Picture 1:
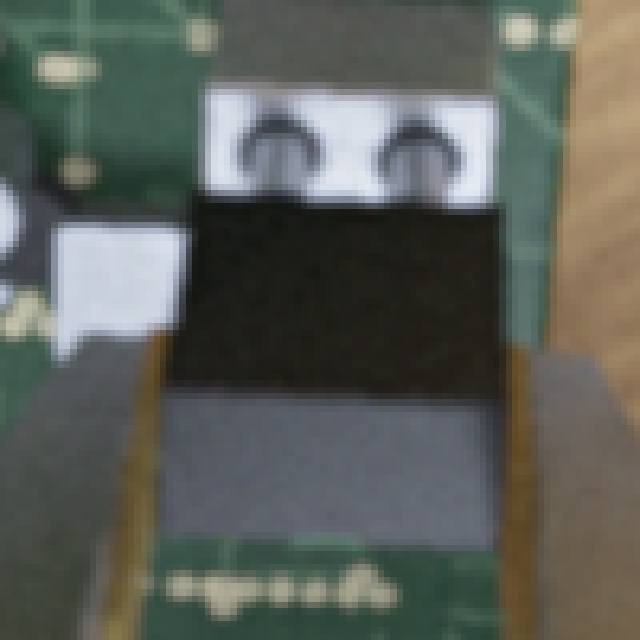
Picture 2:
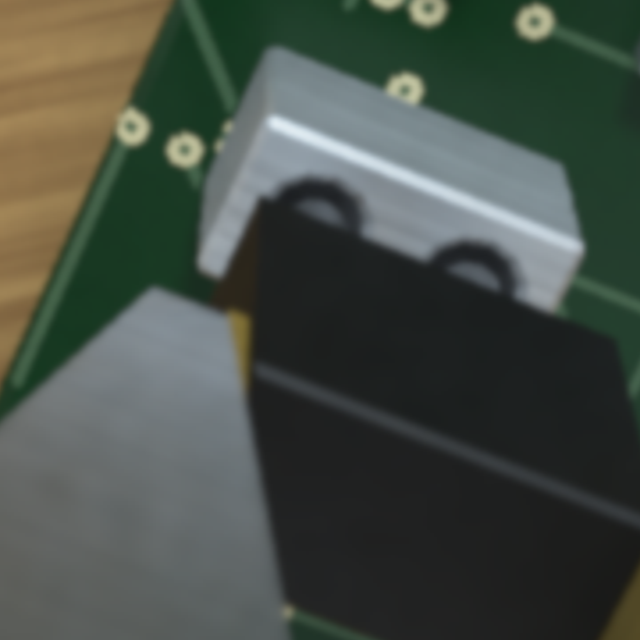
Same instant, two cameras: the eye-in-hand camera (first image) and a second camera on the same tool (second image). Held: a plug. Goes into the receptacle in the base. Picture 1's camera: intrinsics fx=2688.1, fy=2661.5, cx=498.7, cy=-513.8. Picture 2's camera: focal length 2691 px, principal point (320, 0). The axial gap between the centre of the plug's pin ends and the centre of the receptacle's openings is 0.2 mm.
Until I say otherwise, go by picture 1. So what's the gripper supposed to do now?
It's lined up and straight, so push it straight in.
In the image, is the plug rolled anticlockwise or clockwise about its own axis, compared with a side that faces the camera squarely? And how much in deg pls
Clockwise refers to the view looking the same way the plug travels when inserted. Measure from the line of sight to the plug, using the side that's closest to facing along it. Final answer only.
0°
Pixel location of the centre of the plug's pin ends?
(350, 159)
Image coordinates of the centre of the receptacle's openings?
(349, 158)
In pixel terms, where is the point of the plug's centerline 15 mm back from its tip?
(339, 324)
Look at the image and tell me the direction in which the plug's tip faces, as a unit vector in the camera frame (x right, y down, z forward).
[-0.02, -0.34, 0.94]
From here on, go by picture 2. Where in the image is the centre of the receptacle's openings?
(391, 261)
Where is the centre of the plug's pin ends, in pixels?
(390, 262)
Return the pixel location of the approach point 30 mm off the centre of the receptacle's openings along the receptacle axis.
(417, 588)
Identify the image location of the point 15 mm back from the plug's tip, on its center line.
(400, 408)
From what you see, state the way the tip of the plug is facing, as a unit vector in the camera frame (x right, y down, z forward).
[-0.01, -0.31, 0.95]
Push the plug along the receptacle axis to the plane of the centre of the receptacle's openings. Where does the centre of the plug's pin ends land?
(389, 261)
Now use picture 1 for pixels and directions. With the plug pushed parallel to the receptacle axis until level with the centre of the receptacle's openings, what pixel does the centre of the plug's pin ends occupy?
(350, 158)
